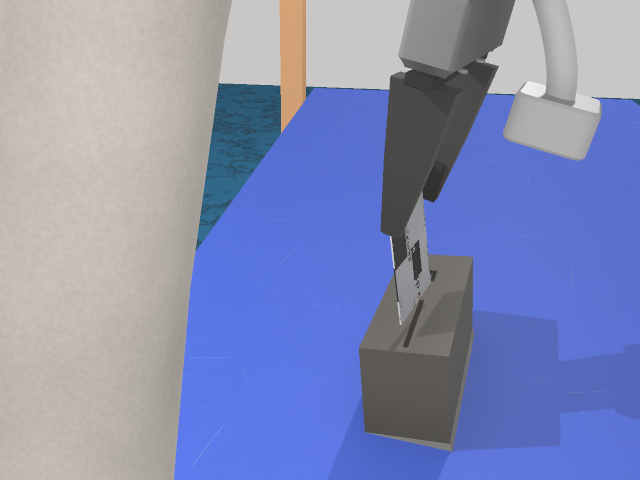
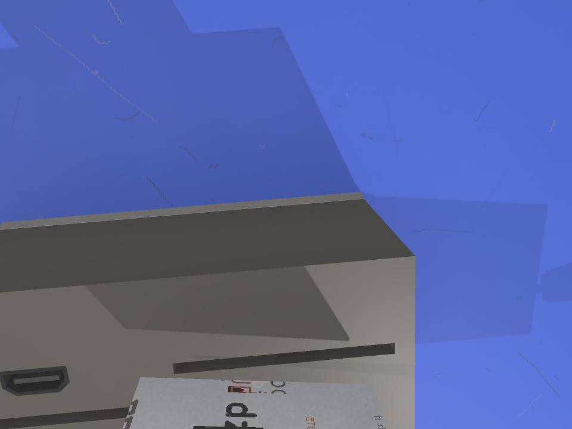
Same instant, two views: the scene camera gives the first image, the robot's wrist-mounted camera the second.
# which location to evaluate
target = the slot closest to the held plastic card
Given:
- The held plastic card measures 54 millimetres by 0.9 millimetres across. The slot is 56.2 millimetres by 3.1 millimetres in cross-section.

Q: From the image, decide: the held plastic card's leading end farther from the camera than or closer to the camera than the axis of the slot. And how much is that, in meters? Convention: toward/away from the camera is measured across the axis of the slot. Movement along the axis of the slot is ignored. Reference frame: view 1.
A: 0.006 m farther
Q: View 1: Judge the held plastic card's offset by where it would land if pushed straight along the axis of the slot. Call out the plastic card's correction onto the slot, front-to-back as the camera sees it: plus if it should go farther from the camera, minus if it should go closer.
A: -6 mm
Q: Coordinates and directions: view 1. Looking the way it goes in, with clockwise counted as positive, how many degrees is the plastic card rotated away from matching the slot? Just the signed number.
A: +9
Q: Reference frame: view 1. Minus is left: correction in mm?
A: -2 mm
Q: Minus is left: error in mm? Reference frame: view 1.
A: 2 mm
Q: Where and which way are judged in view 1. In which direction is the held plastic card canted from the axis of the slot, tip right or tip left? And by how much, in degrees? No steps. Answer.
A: 3 degrees right
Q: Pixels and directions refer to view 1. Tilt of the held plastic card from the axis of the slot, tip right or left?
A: right
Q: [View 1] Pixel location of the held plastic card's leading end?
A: [416, 302]
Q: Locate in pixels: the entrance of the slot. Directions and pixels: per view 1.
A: [414, 321]
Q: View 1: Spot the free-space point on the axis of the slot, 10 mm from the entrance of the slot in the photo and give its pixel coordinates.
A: [413, 307]
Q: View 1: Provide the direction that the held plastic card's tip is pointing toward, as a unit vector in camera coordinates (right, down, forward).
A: [0.15, 0.92, 0.37]
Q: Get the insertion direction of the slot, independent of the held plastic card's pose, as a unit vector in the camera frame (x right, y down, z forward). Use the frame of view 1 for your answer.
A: [0.09, 0.92, 0.38]
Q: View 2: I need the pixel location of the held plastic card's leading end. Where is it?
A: [258, 381]
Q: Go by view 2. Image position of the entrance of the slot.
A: [284, 358]
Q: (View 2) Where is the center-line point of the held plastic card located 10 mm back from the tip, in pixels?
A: [258, 412]
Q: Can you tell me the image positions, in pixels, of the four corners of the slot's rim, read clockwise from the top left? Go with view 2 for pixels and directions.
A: [172, 363], [394, 342], [395, 353], [174, 374]
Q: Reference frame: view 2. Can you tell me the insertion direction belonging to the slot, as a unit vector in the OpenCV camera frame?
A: [-0.05, -0.28, 0.96]
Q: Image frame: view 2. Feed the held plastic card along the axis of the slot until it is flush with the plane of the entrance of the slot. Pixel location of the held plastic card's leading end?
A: [258, 359]
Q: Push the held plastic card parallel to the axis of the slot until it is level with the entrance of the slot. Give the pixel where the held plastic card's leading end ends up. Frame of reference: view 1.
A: [416, 316]
